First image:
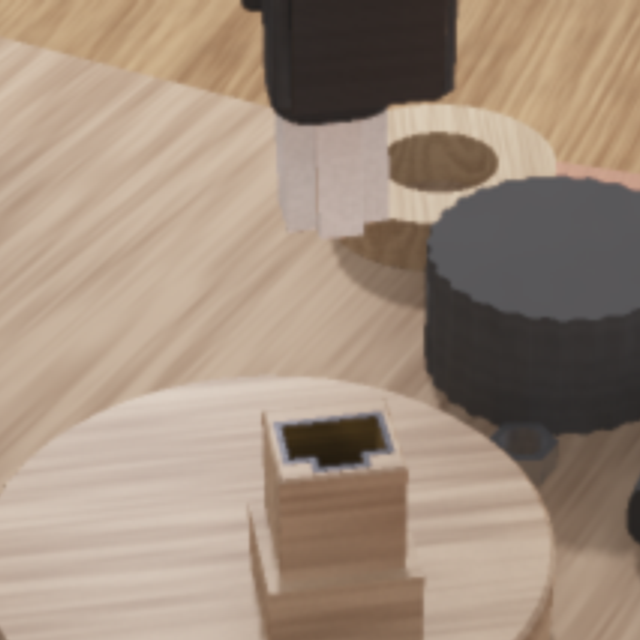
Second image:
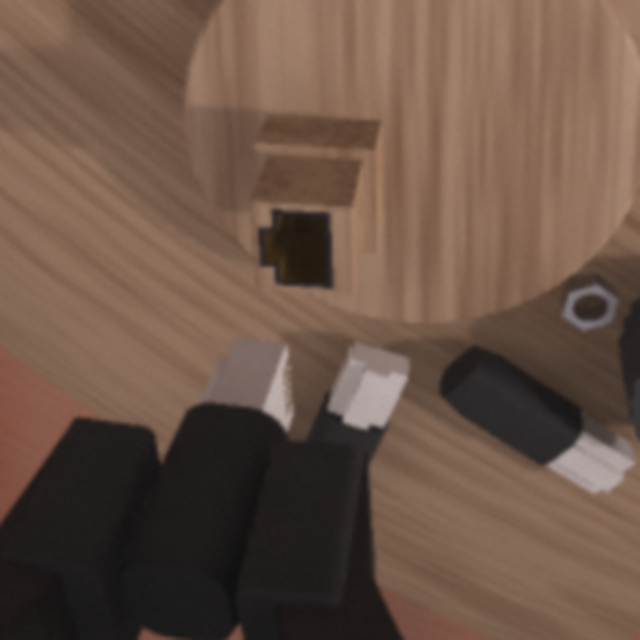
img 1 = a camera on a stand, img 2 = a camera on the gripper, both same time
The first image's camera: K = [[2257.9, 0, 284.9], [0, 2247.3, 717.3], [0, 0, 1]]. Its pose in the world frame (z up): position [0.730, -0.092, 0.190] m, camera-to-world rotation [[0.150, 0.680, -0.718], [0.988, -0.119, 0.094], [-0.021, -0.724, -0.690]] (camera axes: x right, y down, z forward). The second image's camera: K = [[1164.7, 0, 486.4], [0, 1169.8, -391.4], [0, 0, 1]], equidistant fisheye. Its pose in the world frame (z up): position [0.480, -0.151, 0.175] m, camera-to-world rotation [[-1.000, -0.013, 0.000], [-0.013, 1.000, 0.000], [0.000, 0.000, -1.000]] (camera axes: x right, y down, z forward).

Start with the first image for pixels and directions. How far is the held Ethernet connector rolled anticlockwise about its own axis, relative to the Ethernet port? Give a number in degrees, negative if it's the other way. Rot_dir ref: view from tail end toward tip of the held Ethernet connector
1

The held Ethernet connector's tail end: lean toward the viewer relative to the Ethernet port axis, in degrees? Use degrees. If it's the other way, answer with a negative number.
2

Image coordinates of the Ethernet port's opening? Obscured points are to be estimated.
[333, 437]

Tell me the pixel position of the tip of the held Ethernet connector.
[333, 211]

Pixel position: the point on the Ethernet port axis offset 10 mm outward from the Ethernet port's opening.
[333, 371]

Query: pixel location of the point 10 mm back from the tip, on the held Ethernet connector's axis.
[331, 135]

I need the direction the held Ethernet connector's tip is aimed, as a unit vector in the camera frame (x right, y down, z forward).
[0.04, 0.69, 0.72]

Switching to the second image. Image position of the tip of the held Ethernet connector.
[264, 375]

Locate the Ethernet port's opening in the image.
[302, 249]

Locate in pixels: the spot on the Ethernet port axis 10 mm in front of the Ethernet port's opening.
[292, 284]

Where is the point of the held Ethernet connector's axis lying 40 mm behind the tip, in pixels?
[183, 589]

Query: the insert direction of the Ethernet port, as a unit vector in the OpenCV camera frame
[0.00, 0.00, 1.00]

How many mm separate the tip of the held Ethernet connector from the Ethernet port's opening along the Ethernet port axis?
32.2 mm

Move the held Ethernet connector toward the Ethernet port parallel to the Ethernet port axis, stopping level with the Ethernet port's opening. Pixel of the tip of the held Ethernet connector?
[300, 250]

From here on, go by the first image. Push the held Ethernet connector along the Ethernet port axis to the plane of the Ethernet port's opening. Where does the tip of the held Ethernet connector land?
[335, 439]

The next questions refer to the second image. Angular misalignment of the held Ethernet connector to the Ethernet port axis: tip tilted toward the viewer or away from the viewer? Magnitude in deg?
Away, 1 deg

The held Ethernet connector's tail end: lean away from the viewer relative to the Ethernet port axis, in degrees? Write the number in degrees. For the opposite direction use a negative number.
-1
